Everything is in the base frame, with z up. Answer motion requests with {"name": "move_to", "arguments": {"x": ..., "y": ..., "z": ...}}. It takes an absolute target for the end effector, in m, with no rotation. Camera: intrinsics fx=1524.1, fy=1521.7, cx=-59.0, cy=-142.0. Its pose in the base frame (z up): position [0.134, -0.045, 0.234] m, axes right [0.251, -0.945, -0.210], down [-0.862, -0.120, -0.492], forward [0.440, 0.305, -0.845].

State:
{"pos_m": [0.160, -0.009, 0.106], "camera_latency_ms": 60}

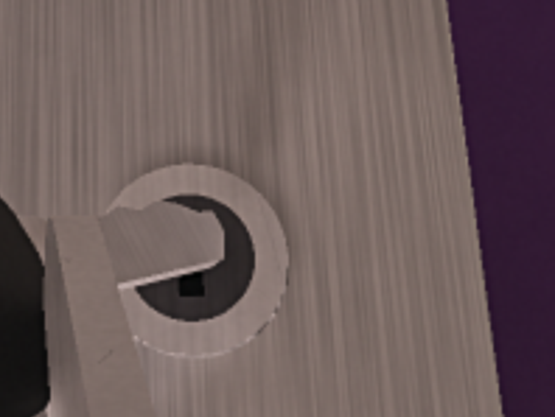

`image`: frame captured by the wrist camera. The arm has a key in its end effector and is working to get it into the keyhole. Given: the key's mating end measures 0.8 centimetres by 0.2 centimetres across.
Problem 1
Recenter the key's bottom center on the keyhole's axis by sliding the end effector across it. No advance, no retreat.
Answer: {"name": "move_to", "arguments": {"x": 0.158, "y": -0.007, "z": 0.106}}
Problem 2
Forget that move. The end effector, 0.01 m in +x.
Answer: {"name": "move_to", "arguments": {"x": 0.170, "y": -0.009, "z": 0.106}}
